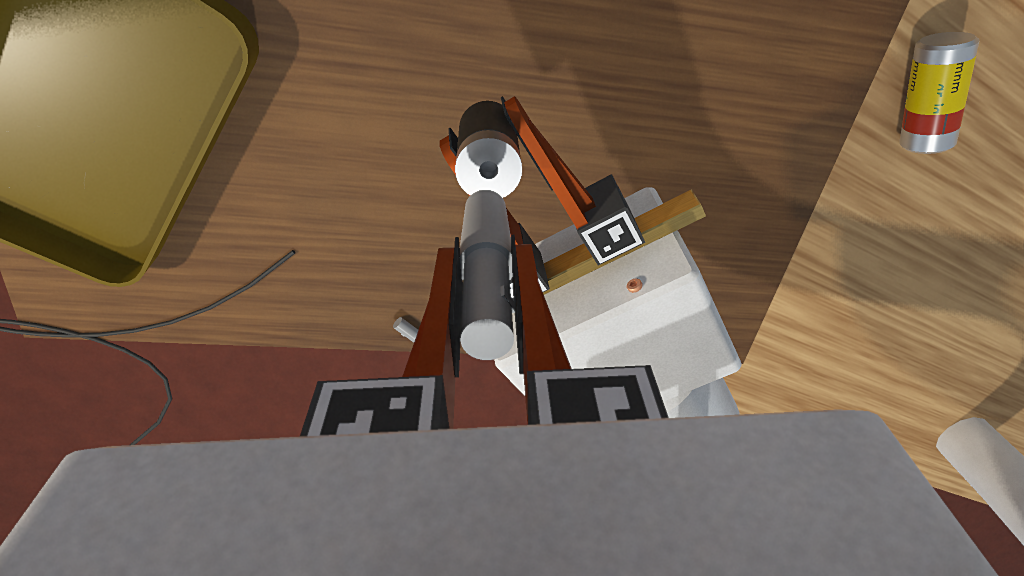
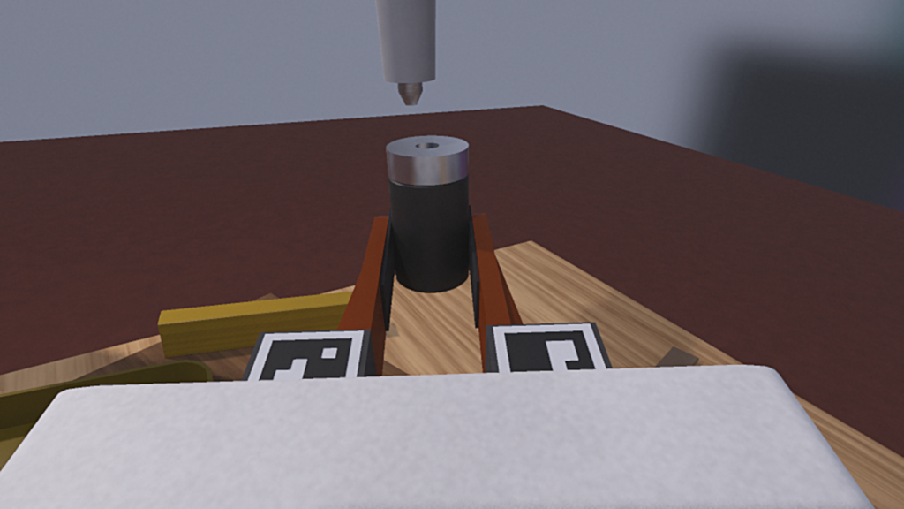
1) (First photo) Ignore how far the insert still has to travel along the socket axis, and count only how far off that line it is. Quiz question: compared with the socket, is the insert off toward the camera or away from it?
Away from it

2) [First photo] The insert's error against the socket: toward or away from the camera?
Away

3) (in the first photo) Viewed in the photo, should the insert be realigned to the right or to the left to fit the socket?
Right

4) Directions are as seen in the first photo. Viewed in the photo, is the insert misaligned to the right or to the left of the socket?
Left

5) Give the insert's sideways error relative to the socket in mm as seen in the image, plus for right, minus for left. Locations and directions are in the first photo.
-1 mm
